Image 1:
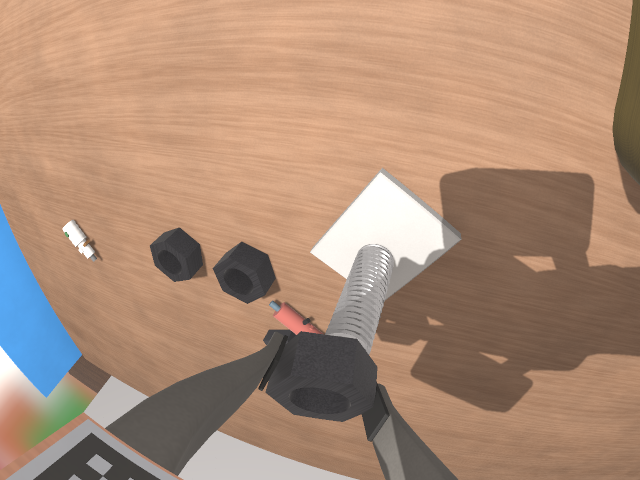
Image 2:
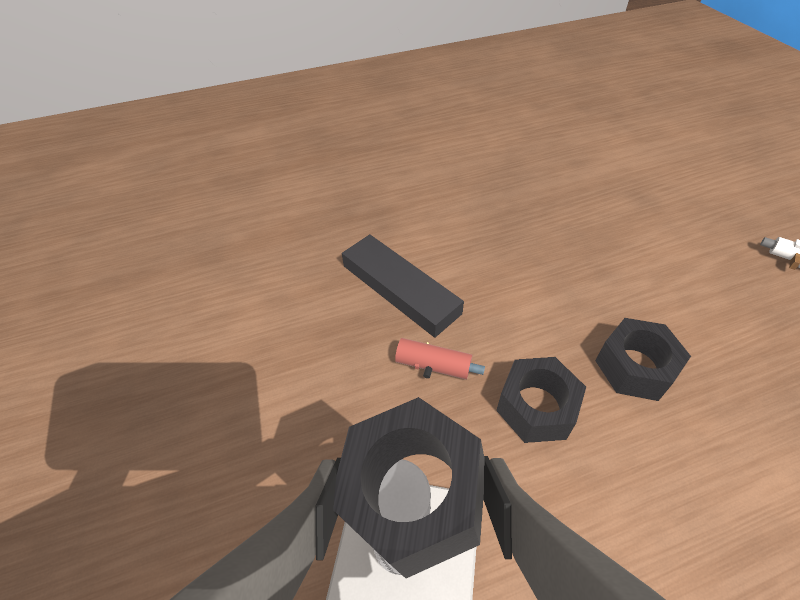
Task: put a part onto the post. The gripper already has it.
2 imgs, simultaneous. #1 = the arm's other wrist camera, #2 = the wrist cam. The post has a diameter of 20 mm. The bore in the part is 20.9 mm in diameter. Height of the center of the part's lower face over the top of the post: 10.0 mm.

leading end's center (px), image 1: (326, 359)
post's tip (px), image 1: (344, 351)
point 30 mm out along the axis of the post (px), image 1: (320, 417)
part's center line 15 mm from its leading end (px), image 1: (320, 396)
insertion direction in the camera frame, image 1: [0.31, -0.56, 0.77]
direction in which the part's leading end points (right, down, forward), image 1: [0.15, -0.63, 0.76]
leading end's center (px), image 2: (418, 495)
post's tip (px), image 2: (395, 492)
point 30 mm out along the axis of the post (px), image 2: (391, 449)
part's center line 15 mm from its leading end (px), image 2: (407, 475)
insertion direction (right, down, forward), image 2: [0.02, 0.64, 0.77]
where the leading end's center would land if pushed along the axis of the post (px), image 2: (418, 507)
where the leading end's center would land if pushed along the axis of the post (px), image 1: (334, 339)

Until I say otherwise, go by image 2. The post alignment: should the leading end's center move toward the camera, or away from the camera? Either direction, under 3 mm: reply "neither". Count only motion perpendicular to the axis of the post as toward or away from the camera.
away

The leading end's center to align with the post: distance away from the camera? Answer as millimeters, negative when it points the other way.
4.1

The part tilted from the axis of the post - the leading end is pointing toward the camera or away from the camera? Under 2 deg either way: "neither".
neither

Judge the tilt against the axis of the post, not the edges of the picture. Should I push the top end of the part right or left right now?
Right

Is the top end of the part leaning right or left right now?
Left

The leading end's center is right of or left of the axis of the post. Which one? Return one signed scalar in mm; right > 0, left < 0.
6.1

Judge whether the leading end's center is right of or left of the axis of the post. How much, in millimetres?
right, 6.1 mm
